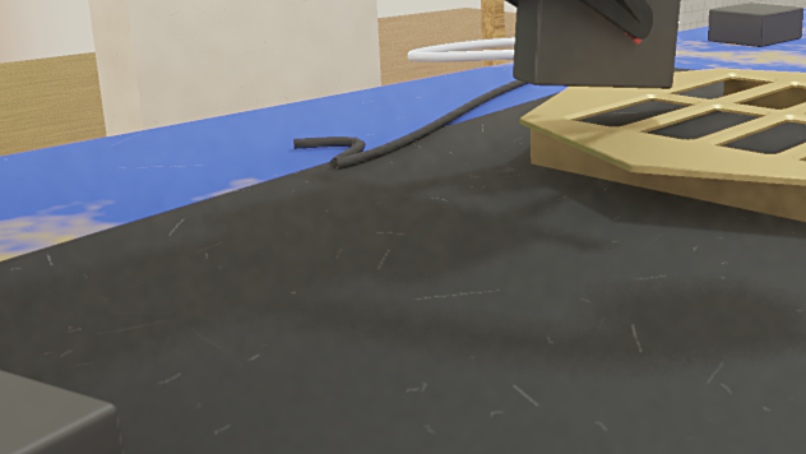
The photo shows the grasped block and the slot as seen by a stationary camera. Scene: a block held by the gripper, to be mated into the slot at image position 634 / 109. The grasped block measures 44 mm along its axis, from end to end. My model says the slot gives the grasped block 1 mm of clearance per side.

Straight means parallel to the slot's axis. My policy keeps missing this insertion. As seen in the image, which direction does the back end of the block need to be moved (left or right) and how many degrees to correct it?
Left, 3.7 degrees

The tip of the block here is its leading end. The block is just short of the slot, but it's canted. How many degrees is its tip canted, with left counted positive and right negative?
+3.7°

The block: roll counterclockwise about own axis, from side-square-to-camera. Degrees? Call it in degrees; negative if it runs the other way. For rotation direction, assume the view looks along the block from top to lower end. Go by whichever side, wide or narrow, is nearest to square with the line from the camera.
26.4

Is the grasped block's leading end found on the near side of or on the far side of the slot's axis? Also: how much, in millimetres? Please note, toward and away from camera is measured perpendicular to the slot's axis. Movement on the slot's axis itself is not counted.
Hard to tell from this view: probably between 28.0 mm to the near side and 17.0 mm to the near side. A closer look or another angle would help.

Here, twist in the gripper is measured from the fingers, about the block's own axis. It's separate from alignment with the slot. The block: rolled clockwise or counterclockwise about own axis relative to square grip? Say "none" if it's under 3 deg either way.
clockwise

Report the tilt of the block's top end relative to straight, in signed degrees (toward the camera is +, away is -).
-4.8°

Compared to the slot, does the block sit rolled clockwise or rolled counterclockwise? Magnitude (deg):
26.9 deg clockwise
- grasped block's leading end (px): [593, 84]
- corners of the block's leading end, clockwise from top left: [514, 78], [645, 82], [670, 89], [535, 85]
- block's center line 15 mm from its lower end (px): [596, 44]
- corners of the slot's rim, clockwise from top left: [564, 117], [651, 94], [699, 101], [614, 126]
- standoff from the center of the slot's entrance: 14.9 mm
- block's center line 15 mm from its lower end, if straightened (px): [593, 44]
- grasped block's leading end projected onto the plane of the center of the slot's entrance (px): [592, 122]
